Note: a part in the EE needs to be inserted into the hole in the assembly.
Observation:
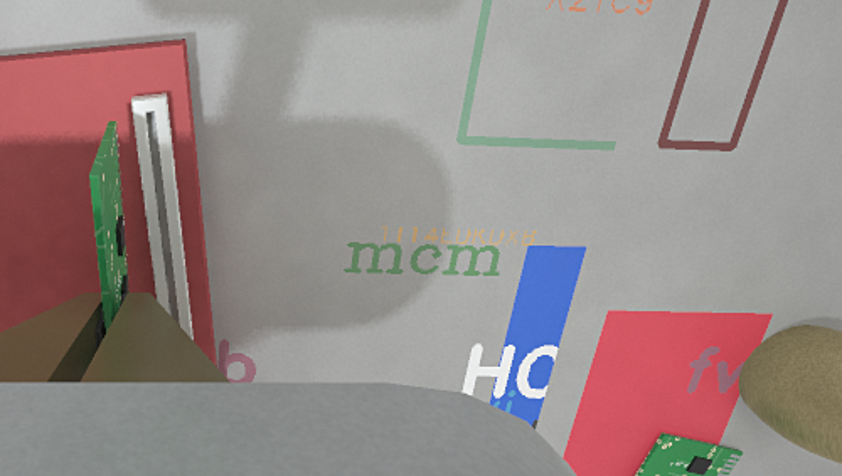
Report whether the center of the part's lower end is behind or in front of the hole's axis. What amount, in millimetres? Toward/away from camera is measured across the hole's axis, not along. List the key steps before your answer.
Leading end at (124, 268), hole at (167, 259)
Gap along the axis ≈ 5.2 mm
Pushed straight in, it lands at (126, 260)
Its miss has a component of 6.3 px away from the viewer
Scale that way ≈ 3.88 px/mm
Offset = 6.3 / 3.88 = 1.6 mm
Final answer: Behind, 1.6 mm
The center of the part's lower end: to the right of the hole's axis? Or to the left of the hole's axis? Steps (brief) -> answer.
Leading end at (124, 268), hole at (167, 259)
Gap along the axis ≈ 5.2 mm
Pushed straight in, it lands at (126, 260)
Its miss has a component of 41.3 px to the left
Scale that way ≈ 4.17 px/mm
Offset = 41.3 / 4.17 = 9.9 mm
Final answer: Left
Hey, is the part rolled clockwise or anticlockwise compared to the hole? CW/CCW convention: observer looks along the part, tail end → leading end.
Clockwise
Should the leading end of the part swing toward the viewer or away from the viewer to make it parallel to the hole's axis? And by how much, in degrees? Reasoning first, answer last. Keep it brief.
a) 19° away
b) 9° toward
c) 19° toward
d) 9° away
Leading end at (124, 268)
10 mm back along its center line: (120, 291)
If it were straight, that would be at (120, 285)
The difference has a component of 6.1 px away from the viewer
At about 4.2 px/mm, that's 6.1 / 4.2 = 1.5 mm
Its tail end leans asin(1.5 / 10) = 9° that way, so its leading end points toward the viewer
Final answer: d
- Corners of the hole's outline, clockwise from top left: (145, 116), (155, 115), (186, 381), (178, 381)
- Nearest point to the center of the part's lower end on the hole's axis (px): (167, 267)
